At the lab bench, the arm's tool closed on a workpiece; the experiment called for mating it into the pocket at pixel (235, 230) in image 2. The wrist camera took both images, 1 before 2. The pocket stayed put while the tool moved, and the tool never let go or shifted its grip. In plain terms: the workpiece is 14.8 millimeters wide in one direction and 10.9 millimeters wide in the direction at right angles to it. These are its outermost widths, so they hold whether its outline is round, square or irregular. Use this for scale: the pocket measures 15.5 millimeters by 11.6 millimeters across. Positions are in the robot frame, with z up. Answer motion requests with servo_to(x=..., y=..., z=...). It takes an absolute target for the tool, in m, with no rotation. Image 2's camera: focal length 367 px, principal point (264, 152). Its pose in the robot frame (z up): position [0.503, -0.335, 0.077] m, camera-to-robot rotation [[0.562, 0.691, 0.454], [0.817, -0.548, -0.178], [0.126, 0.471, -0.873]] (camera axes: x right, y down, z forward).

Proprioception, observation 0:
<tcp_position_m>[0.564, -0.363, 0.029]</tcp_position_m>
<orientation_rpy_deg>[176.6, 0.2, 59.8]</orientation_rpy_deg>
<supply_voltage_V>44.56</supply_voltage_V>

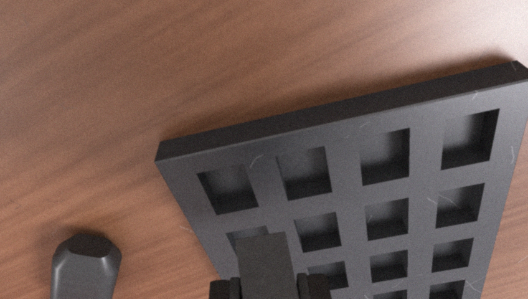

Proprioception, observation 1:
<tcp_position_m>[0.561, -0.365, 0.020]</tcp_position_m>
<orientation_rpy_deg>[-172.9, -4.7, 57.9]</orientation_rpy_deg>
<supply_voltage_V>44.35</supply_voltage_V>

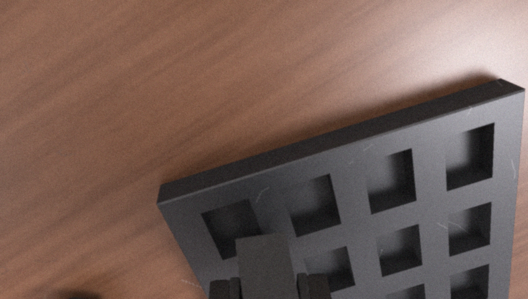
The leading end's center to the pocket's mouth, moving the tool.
servo_to(x=0.557, y=-0.369, z=0.016)
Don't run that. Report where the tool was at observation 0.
[0.564, -0.363, 0.029]
